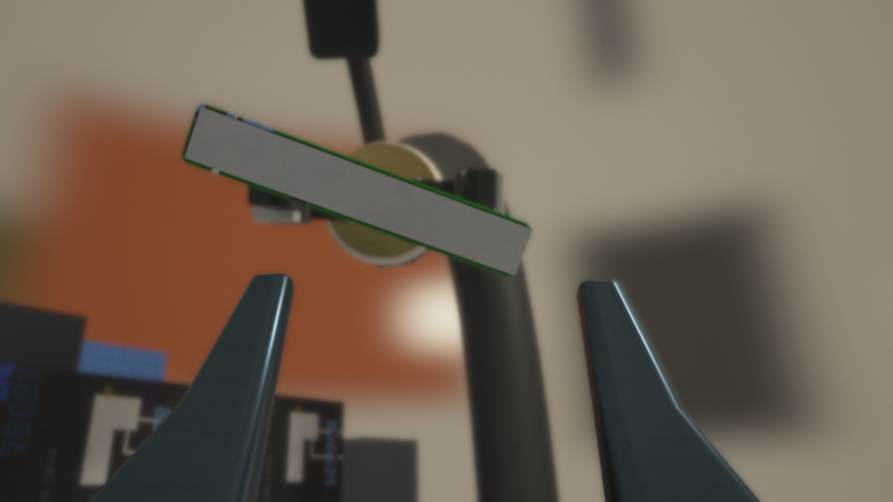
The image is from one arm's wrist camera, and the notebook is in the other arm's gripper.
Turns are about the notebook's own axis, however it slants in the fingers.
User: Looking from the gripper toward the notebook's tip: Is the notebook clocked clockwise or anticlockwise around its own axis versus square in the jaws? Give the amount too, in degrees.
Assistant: Anticlockwise, 19°
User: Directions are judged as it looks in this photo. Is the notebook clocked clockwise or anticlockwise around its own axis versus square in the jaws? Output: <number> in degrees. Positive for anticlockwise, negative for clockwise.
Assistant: -19
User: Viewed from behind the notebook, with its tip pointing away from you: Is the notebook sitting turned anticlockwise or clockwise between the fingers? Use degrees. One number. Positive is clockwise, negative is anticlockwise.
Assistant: -19
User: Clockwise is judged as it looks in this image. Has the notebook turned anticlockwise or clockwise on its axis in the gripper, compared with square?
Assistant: Clockwise
